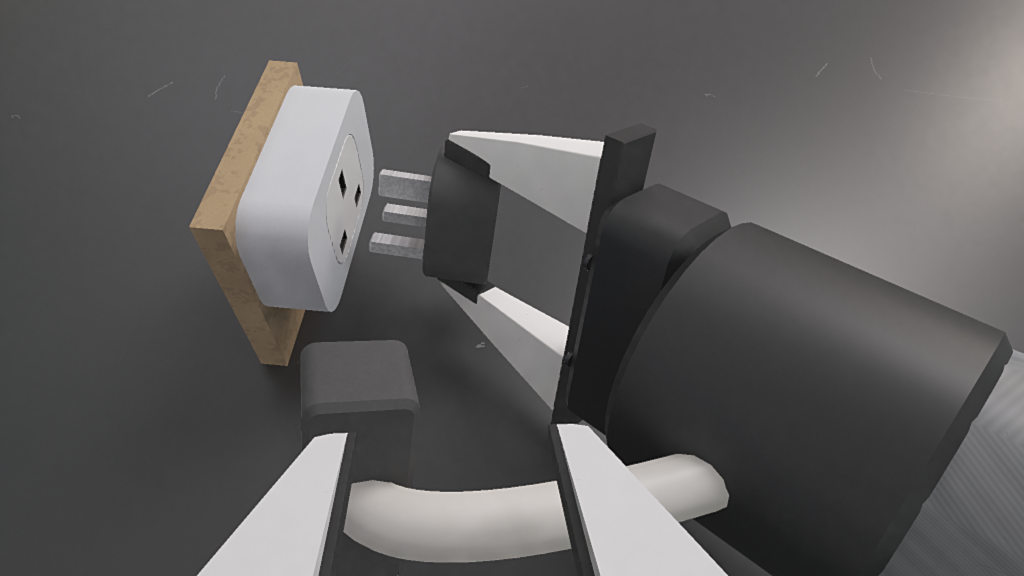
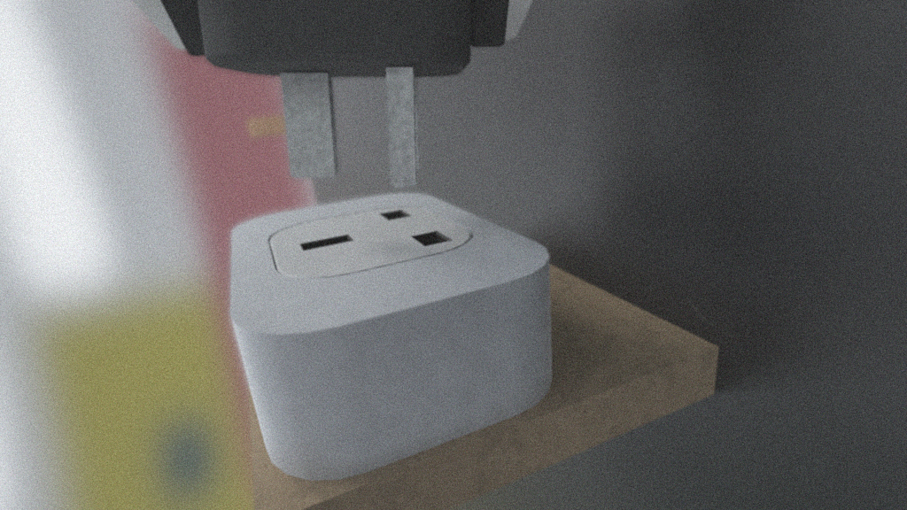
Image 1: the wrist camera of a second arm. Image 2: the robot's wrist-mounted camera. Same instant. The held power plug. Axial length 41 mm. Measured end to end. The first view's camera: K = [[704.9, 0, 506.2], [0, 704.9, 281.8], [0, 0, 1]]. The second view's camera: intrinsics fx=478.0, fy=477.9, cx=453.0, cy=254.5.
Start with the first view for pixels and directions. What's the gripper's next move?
Tilt the held power plug's tail end 4° toward the top of the picture and 4° nearer to the camera, pivoting on its leading end. Roll it 21° anticlockwise, as seen from its tail end. Then slide it straight in.
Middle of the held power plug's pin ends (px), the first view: (378, 202)
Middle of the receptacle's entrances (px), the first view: (346, 199)
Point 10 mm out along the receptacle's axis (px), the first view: (375, 201)
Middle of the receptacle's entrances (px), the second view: (365, 234)
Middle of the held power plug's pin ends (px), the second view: (356, 176)
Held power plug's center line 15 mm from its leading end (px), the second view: (350, 91)
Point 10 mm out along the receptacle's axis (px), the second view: (357, 183)
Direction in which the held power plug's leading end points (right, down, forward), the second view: [0.00, 0.96, 0.29]
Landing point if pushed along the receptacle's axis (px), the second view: (365, 234)
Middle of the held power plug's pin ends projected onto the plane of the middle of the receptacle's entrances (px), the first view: (346, 199)
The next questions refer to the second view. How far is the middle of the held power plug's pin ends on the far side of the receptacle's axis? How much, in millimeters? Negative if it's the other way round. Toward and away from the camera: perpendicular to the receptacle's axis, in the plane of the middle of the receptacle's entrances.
0.0
